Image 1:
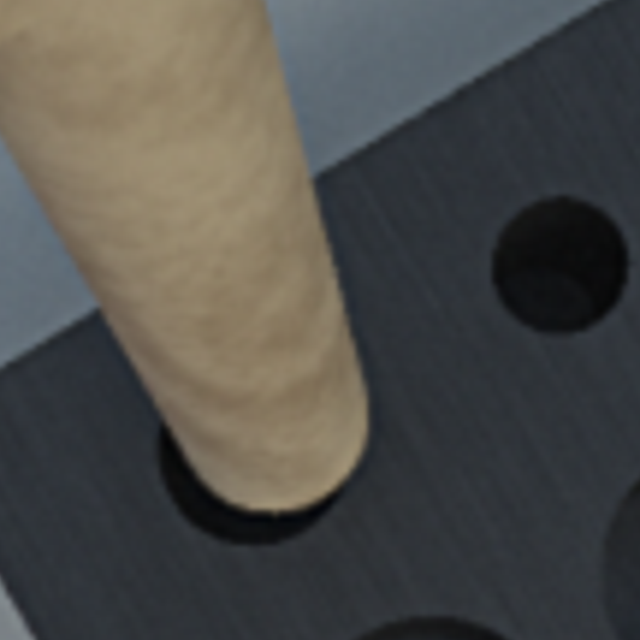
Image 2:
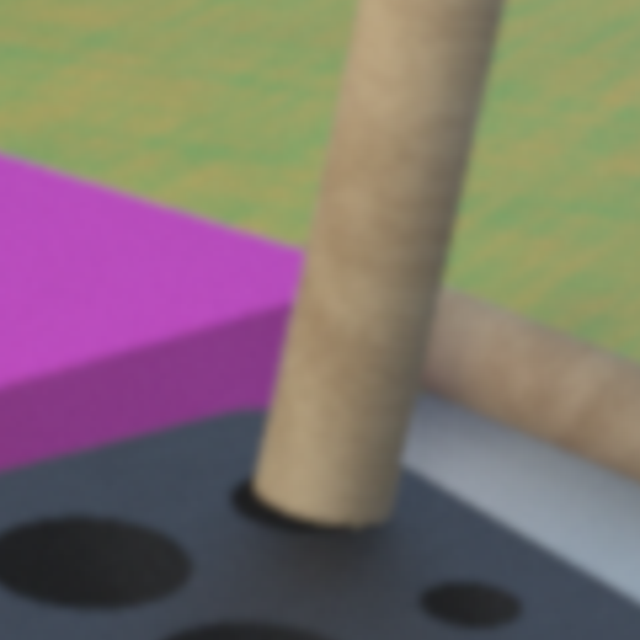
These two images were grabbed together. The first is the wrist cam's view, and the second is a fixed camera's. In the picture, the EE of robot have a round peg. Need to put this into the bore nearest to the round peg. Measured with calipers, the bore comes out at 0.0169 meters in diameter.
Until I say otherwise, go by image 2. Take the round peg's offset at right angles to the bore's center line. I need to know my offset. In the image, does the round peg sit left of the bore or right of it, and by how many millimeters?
Right of it, 2.5 mm
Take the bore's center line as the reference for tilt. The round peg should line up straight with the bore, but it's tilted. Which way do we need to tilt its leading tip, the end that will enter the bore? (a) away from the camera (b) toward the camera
a
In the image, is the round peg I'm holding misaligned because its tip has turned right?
No
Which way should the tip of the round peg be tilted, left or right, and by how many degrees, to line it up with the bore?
Right, 7 degrees
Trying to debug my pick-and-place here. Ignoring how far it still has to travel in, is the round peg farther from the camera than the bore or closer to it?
Closer
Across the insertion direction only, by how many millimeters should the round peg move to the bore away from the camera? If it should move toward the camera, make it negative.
+1.5 mm
